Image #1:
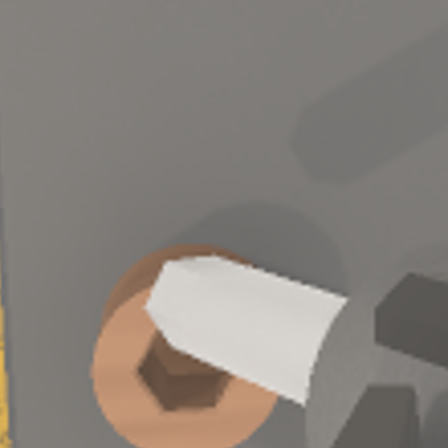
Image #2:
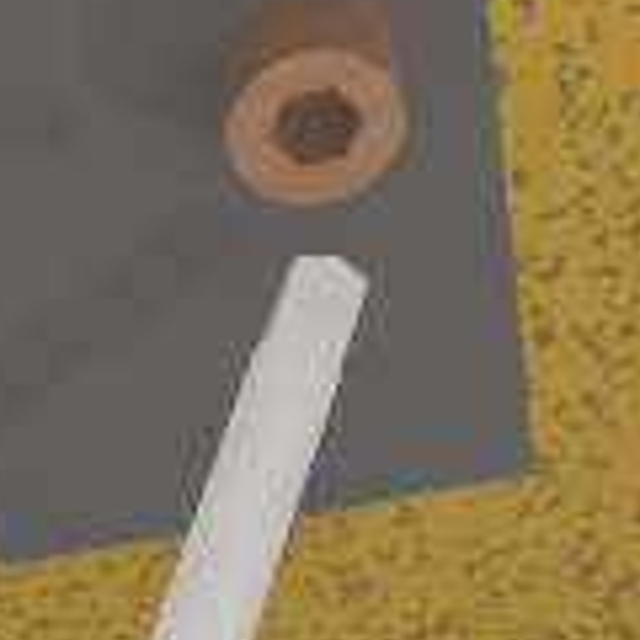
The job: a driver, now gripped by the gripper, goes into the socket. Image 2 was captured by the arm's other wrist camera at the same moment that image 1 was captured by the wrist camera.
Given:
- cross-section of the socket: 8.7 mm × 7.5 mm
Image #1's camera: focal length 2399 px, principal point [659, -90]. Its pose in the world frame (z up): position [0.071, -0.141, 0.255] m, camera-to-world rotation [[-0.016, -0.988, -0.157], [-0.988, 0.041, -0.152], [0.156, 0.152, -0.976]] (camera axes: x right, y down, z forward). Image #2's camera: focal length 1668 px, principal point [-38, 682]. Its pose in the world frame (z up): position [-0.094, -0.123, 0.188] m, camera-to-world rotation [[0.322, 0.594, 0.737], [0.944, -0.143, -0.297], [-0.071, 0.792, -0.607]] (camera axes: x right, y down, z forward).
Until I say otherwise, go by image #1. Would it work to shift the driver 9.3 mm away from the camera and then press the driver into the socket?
No. Swing the driver's rear end 19 degrees left and 12 degrees away from the camera, pivoting on its tip. Then make that move, and push it straight in.
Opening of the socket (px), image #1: [188, 369]
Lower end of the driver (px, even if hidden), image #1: [190, 299]
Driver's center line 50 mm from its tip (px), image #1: [440, 395]
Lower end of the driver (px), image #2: [327, 276]
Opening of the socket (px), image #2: [315, 130]
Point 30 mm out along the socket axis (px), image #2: [336, 348]
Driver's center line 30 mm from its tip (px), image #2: [233, 547]
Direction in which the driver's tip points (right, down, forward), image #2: [0.35, -0.87, 0.35]
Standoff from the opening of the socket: 9.5 mm
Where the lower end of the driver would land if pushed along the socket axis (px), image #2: [321, 213]
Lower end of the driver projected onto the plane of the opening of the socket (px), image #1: [194, 265]
